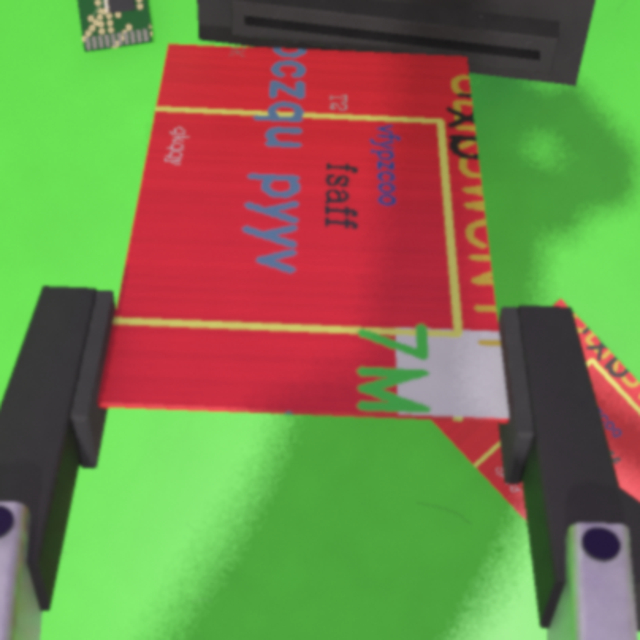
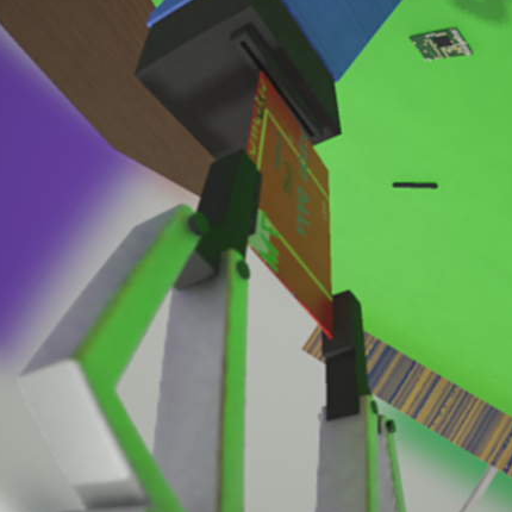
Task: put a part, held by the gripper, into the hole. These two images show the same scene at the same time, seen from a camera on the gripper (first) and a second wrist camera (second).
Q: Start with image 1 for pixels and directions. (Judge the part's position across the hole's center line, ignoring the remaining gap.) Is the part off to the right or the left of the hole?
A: It's off to the left.
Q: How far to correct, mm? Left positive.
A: -12.3 mm
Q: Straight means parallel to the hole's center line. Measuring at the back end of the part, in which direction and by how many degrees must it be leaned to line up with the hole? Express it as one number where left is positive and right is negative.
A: +7.9°
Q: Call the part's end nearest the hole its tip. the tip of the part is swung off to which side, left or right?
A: left
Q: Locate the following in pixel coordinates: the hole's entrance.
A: (391, 37)
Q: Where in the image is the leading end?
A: (317, 51)
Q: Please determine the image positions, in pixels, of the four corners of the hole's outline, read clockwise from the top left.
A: (246, 15), (540, 50), (538, 60), (246, 25)
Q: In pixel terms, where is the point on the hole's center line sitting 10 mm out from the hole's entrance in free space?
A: (384, 67)
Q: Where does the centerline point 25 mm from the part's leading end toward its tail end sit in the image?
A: (314, 134)
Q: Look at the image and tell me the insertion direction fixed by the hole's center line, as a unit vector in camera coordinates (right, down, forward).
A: [0.15, -0.73, 0.67]
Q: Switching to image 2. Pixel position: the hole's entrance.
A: (279, 91)
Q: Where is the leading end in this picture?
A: (296, 123)
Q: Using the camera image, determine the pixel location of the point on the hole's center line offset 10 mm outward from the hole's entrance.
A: (280, 107)
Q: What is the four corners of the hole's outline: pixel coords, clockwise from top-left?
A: (239, 43), (244, 41), (314, 134), (310, 136)
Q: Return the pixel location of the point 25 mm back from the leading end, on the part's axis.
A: (294, 160)
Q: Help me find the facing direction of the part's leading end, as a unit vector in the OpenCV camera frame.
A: [0.01, -0.75, 0.67]
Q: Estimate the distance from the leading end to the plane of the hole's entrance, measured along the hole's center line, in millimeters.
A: 7.2 mm
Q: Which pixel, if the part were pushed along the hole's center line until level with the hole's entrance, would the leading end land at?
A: (296, 112)
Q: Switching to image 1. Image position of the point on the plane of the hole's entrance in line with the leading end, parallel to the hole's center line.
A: (323, 31)
